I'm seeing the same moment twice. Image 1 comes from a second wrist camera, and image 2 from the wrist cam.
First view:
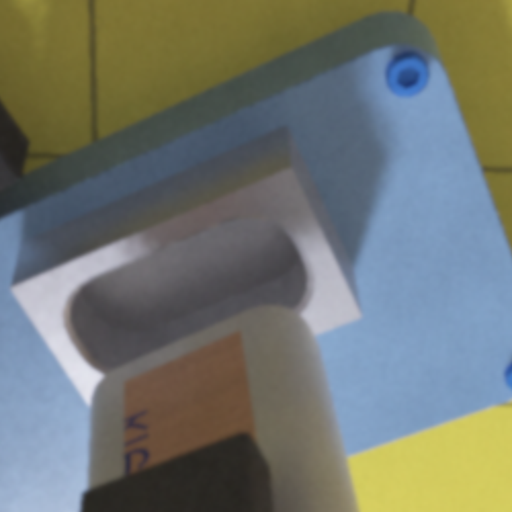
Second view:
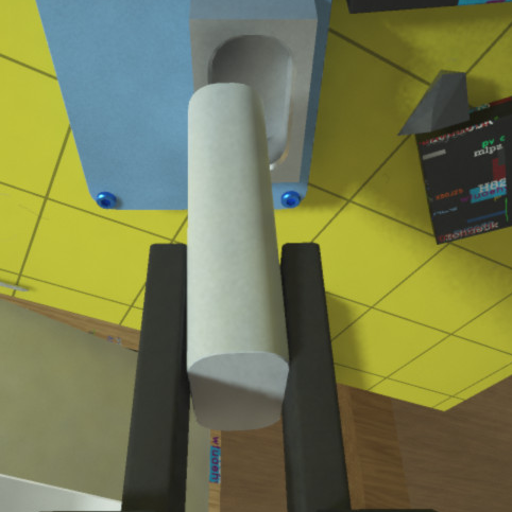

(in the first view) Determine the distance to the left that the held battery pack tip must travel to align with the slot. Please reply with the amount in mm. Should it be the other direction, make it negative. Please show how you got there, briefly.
Leading end at (205, 382), slot at (187, 302)
Gap along the axis ≈ 14.1 mm
Pushed straight in, it lands at (205, 332)
Its miss has a component of 18.8 px to the right
Scale that way ≈ 6.01 px/mm
Offset = 18.8 / 6.01 = 3.1 mm
Answer: +3.1
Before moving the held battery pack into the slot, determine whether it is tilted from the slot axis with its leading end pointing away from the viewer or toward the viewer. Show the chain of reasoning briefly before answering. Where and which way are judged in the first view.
If it were straight, the held battery pack would be seen about 37° from end-on
It's seen about 33° from end-on
Its rear end leans 37 - 33 = 4° toward the viewer, so its leading end points away from the viewer
Answer: Away
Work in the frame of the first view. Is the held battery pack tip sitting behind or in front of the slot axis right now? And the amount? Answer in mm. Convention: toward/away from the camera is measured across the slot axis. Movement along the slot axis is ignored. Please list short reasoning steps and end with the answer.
The first view: leading end at (205, 382), slot at (187, 302)
The second view: leading end at (226, 146), slot at (251, 111)
Let g be the gap along the axis, d the offset away from the first view's camera, and s the offset to the right in the first view
s ≈ 3.1 mm
In the first view it looks 12.5 mm out along the axis: 0.54 g + 0.84 d - 0.01 s = 12.5
In the second view it looks 8.0 mm out along the axis: 0.57 g - 0.4 d + 0.72 s = 8.0
Solving: g = 14.2 mm, d = 5.8 mm
Answer: Behind, 5.8 mm
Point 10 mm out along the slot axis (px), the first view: (186, 337)
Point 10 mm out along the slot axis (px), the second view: (252, 134)
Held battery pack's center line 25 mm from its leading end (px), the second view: (230, 221)
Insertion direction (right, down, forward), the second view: [-0.01, -0.81, 0.59]
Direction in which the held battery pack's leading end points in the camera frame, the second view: [-0.04, -0.85, 0.52]
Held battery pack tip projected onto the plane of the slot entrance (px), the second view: (227, 112)
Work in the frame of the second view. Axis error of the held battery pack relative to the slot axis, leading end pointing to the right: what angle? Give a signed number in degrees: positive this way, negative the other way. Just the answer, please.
-2
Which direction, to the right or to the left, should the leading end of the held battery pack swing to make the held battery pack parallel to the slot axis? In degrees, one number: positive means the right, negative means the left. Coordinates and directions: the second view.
+2
